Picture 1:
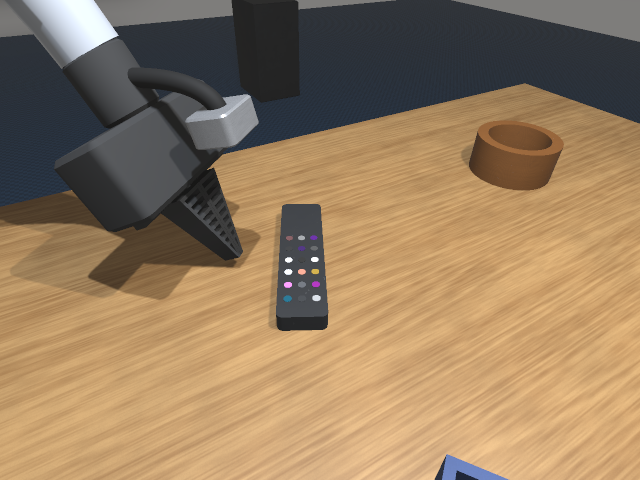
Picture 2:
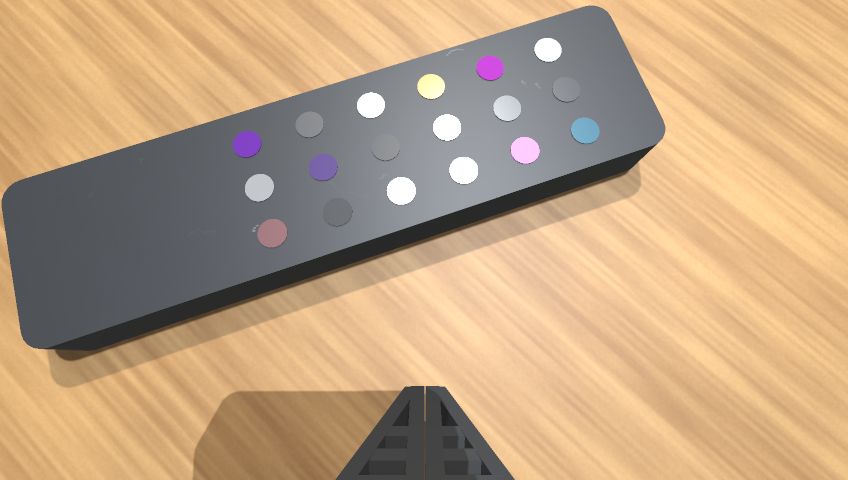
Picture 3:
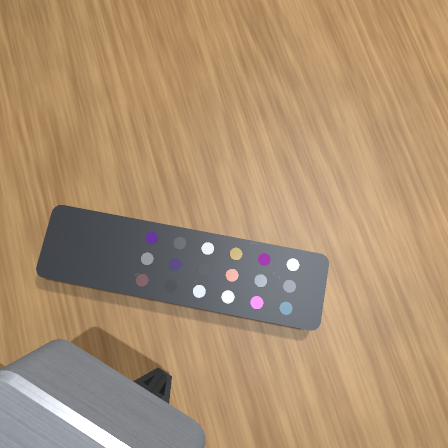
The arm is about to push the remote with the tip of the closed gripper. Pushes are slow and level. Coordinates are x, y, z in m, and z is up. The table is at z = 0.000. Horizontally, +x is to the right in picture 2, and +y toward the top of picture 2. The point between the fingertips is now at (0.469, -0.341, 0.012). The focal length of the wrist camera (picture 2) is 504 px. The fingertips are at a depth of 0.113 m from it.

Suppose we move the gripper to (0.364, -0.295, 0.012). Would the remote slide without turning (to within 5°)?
No.
